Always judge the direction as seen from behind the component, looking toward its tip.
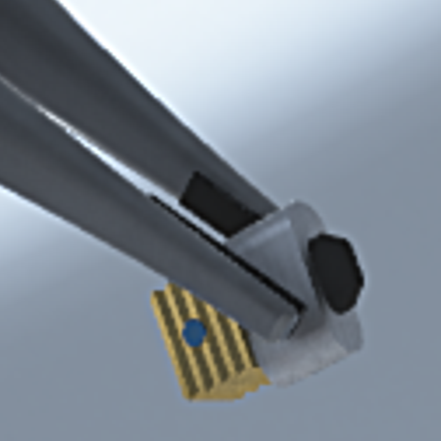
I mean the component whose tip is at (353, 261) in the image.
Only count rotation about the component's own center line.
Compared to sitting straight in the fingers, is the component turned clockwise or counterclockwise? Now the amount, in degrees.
counterclockwise, 19°
